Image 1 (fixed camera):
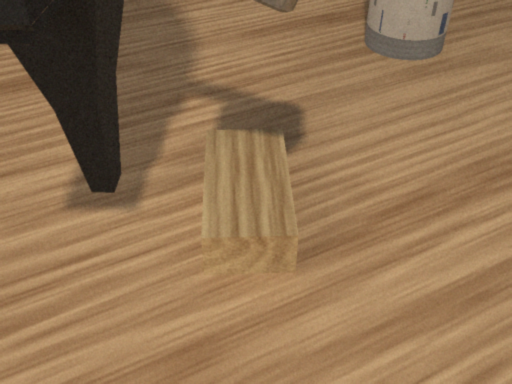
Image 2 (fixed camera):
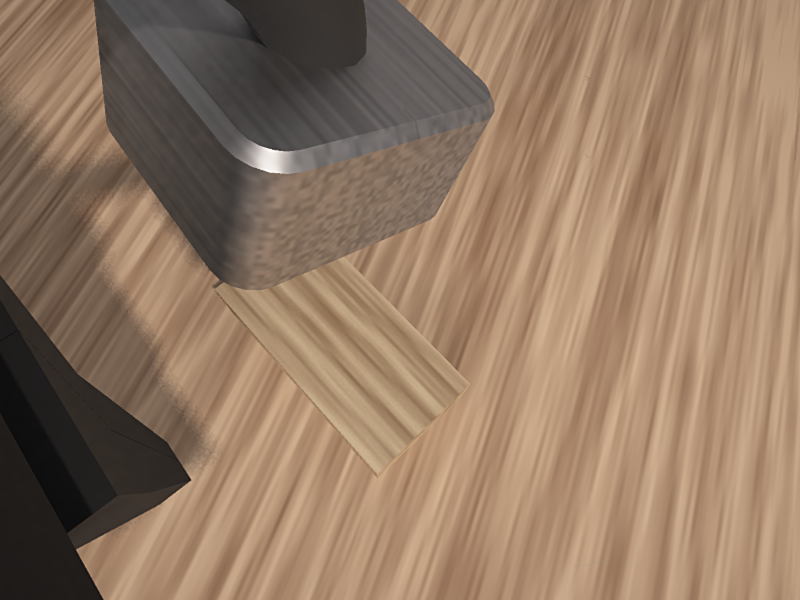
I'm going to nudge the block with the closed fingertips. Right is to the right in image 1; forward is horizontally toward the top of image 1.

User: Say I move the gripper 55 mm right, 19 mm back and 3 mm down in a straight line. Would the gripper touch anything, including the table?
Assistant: Yes
